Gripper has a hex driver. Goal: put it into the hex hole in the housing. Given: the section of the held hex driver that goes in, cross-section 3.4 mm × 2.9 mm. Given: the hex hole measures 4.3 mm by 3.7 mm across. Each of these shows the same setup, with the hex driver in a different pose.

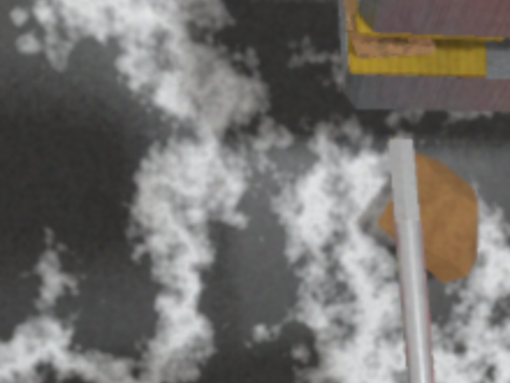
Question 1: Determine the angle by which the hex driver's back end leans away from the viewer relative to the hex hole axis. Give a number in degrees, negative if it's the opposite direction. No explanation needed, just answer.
0
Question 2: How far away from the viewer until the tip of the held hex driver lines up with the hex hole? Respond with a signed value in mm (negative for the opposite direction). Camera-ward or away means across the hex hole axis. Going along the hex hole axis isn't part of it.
0

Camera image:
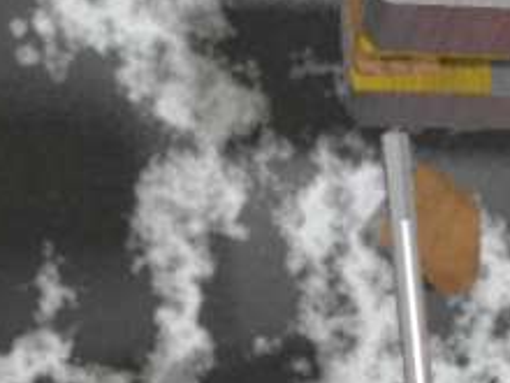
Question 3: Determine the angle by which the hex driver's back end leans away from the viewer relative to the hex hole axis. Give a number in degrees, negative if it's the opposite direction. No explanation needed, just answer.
8
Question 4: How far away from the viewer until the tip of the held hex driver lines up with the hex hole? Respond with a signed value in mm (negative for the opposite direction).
4

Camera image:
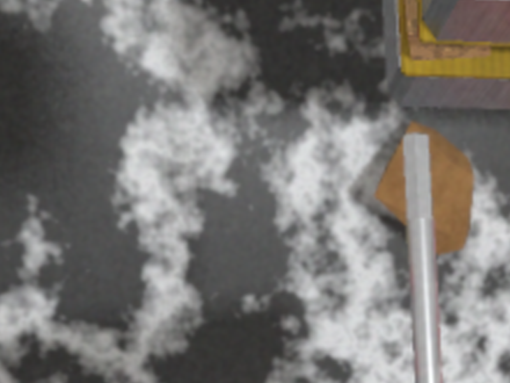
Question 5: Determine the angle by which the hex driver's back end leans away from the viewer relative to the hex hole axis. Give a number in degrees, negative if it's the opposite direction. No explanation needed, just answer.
1

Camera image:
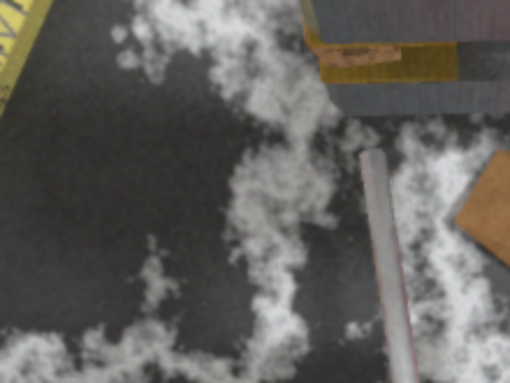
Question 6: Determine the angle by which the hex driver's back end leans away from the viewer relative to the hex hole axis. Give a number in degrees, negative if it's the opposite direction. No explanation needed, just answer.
-6
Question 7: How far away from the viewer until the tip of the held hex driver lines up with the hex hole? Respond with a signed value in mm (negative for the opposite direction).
-3

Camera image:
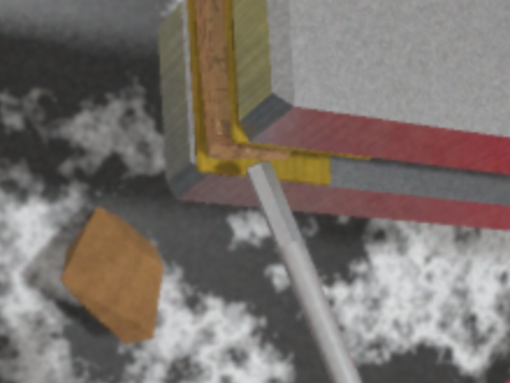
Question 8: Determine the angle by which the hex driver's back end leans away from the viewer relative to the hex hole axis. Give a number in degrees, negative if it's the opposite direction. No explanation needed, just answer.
0
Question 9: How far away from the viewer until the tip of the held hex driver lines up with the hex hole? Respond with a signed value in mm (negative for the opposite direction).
2

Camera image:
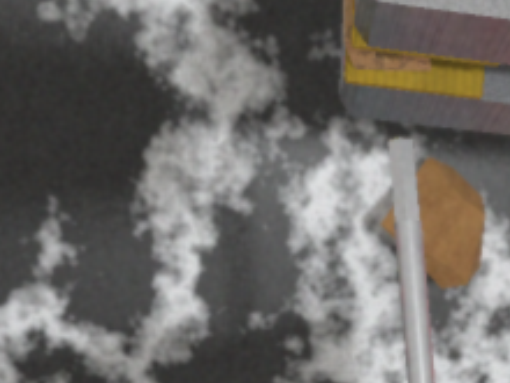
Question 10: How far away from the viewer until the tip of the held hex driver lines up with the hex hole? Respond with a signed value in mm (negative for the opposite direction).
-1

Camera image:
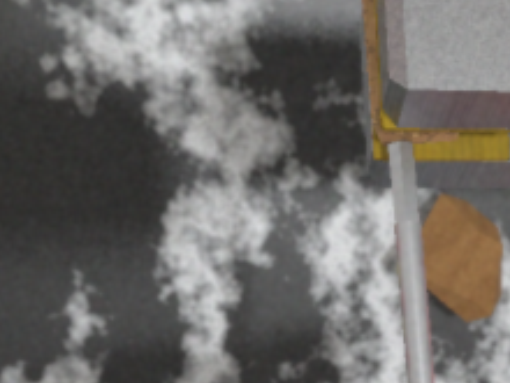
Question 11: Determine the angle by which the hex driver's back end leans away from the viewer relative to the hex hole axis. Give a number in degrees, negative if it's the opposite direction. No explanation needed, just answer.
-2
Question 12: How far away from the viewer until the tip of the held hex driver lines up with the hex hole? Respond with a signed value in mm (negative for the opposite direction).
-1

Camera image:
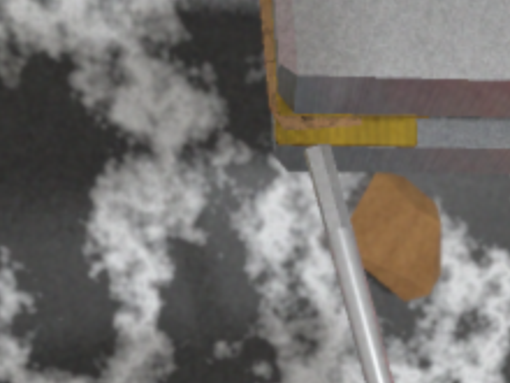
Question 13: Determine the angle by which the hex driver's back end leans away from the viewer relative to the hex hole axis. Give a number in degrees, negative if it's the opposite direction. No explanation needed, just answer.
3
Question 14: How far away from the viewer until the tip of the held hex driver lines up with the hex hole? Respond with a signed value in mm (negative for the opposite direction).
2
